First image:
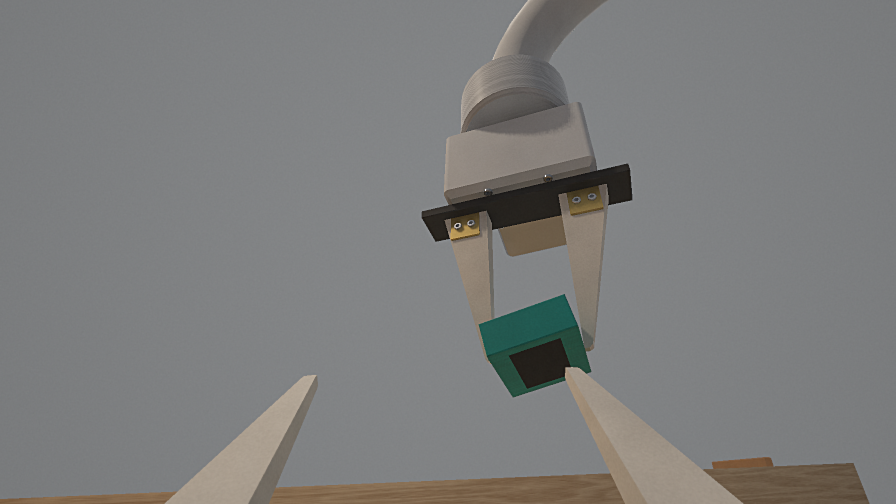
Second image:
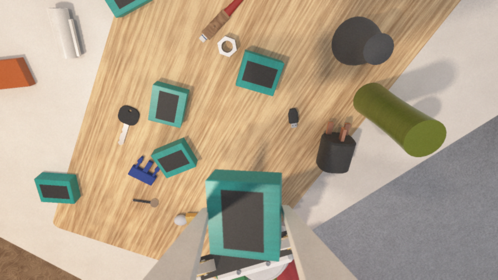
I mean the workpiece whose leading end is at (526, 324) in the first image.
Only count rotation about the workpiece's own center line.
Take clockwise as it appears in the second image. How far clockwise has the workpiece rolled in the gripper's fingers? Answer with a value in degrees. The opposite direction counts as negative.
12
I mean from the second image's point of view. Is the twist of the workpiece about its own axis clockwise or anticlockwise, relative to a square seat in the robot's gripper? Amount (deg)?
Clockwise, 12°
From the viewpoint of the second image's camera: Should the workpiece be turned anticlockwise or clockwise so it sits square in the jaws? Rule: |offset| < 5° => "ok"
Anticlockwise
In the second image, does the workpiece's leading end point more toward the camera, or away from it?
Away
